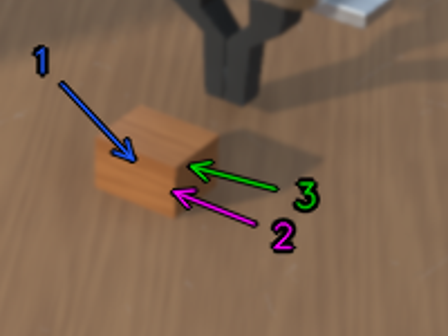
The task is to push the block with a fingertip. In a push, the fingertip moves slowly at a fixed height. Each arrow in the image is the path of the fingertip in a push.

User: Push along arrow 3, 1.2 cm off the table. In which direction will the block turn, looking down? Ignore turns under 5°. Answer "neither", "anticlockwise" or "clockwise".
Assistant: neither
